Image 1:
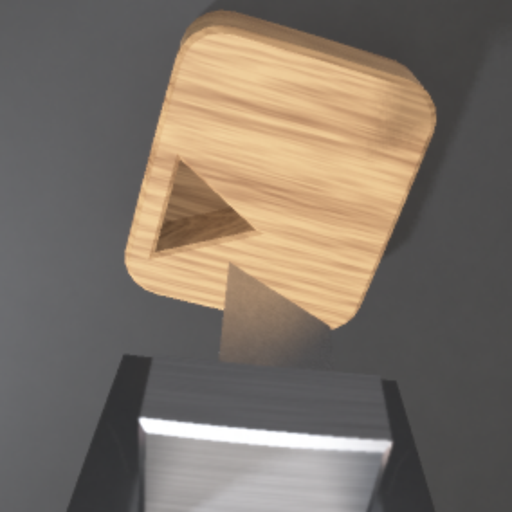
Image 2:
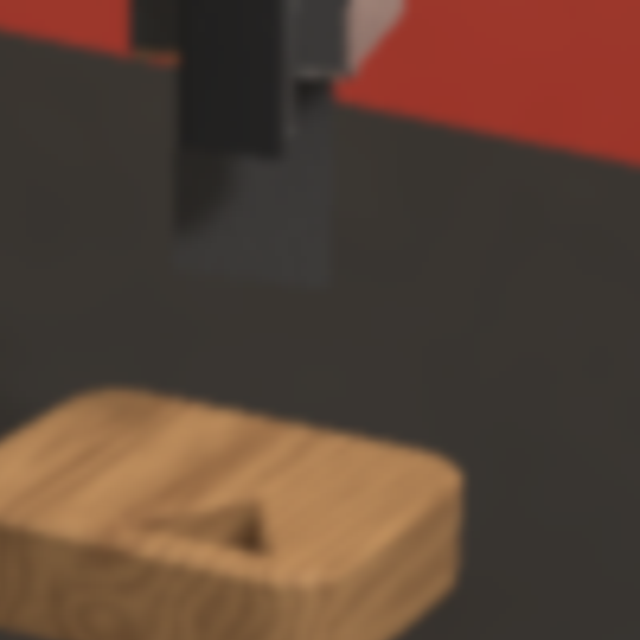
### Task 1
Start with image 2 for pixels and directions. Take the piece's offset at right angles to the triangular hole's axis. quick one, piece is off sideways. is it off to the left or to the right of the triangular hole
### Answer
to the right
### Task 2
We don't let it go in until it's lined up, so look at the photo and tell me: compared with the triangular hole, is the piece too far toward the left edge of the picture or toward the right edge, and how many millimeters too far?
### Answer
Toward the right edge, 5.4 mm
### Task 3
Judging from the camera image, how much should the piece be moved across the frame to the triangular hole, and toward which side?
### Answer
5.4 mm toward the left
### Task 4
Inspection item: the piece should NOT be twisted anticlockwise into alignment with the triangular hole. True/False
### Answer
True
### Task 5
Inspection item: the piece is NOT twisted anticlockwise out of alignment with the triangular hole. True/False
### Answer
False
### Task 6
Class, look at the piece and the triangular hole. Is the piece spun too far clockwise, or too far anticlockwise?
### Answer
anticlockwise
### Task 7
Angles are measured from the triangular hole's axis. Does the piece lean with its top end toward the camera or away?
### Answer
toward
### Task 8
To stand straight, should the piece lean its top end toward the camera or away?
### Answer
away
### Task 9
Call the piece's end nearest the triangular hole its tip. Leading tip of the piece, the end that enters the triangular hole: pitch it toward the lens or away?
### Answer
Toward the lens
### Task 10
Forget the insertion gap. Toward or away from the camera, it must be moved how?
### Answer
Toward the camera
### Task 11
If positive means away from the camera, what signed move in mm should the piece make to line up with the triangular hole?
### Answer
-12.4 mm
